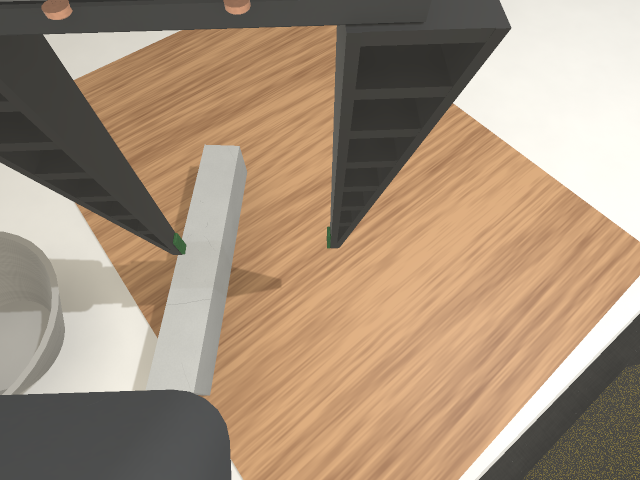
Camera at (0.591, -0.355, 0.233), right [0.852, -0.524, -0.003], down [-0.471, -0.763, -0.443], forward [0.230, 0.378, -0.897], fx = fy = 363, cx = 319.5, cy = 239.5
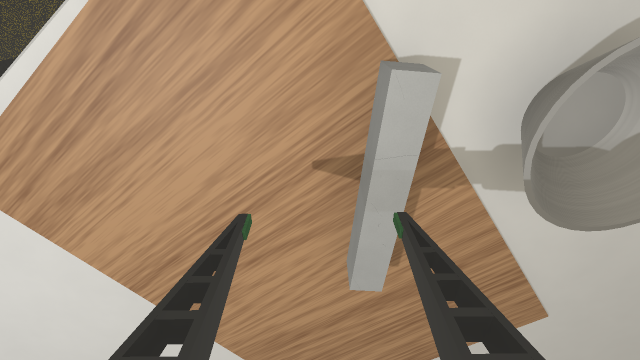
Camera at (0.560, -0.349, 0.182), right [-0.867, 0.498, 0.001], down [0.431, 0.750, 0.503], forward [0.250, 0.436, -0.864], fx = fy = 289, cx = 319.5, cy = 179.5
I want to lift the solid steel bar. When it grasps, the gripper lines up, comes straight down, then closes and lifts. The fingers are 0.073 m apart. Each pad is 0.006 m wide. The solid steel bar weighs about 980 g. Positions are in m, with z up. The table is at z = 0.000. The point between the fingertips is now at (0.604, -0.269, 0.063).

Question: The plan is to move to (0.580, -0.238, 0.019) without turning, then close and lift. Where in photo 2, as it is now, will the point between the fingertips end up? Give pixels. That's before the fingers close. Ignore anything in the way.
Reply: (375, 195)

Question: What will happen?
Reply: It's held firmly, and lifts cleanly.
